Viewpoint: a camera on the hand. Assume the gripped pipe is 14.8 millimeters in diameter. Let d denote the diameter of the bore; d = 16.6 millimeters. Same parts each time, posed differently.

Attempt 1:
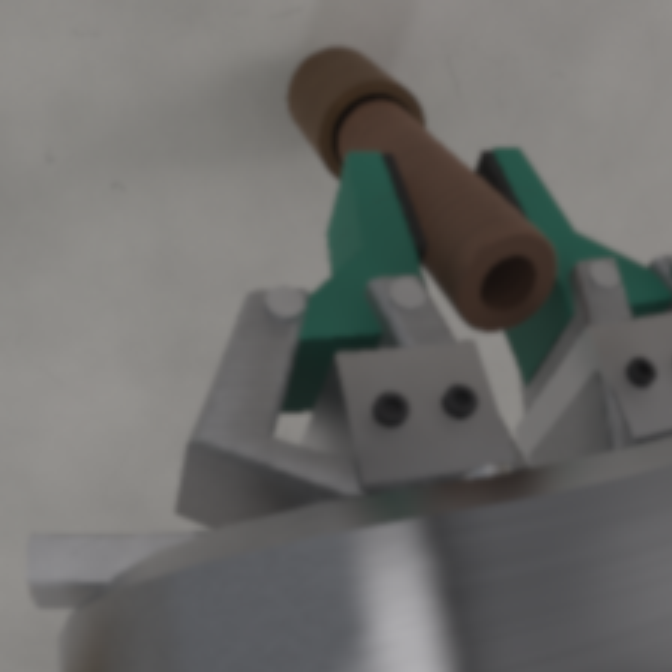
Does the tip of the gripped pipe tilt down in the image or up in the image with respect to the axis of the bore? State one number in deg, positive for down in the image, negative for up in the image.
0

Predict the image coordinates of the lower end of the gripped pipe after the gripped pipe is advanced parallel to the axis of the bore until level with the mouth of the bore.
[372, 135]

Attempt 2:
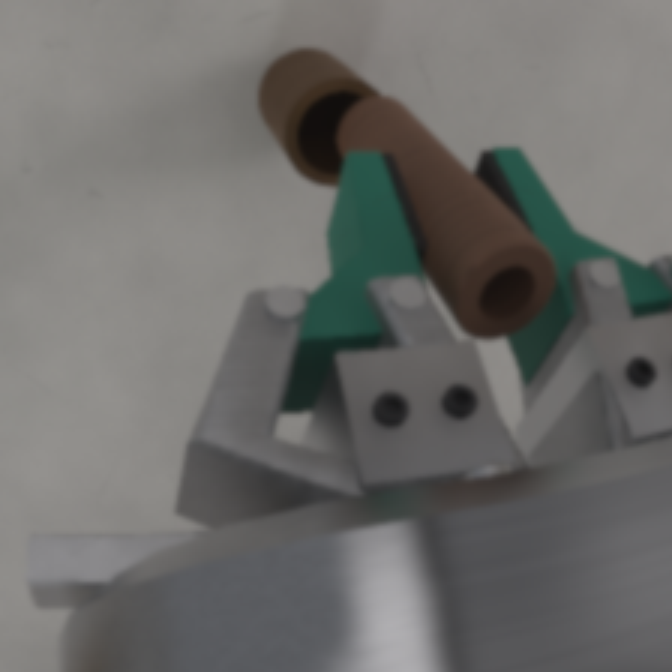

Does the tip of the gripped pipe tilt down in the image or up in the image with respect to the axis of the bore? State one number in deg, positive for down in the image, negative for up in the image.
-4

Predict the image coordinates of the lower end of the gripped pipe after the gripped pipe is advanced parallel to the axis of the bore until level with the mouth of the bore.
[367, 125]

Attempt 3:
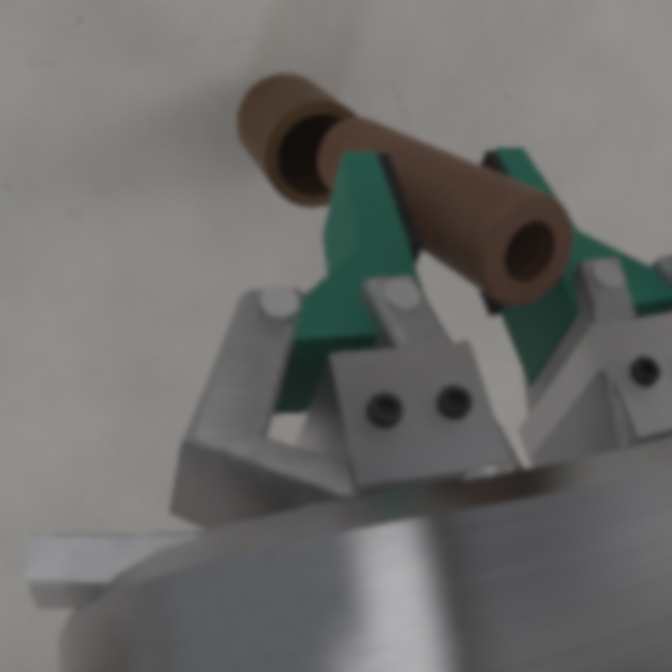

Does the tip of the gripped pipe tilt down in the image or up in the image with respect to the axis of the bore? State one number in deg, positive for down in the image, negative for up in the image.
4

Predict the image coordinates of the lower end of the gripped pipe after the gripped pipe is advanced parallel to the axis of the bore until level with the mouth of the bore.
[341, 144]

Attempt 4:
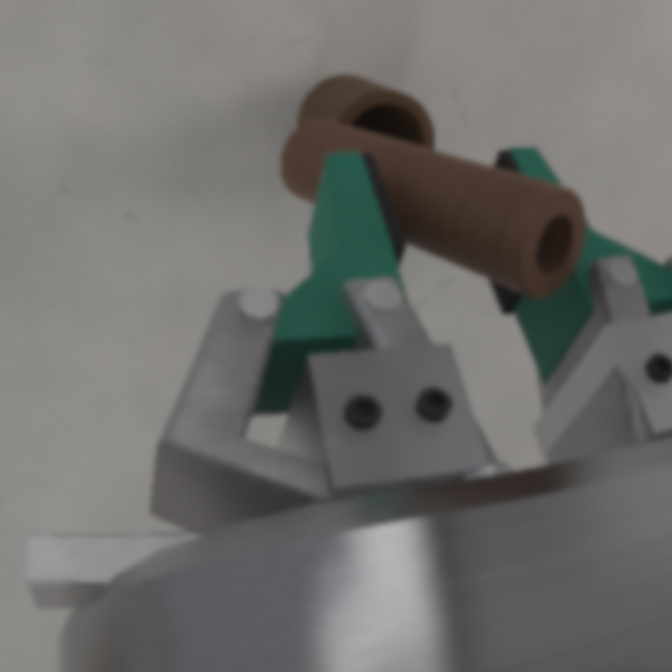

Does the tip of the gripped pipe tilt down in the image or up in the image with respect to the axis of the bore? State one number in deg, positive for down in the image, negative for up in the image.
-1

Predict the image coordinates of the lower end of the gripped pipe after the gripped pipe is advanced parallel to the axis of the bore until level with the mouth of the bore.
[307, 153]

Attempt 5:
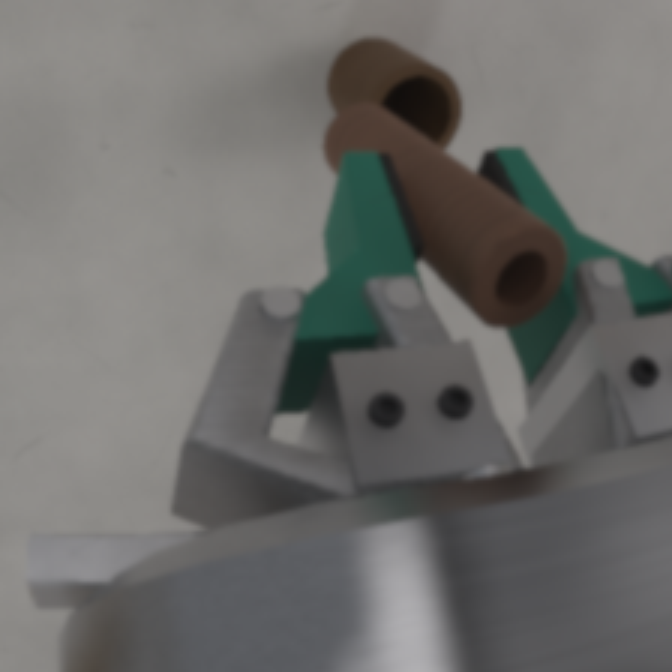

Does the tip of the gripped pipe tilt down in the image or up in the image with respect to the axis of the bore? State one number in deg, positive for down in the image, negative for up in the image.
0

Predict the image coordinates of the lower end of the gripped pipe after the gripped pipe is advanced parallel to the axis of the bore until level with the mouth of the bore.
[339, 121]
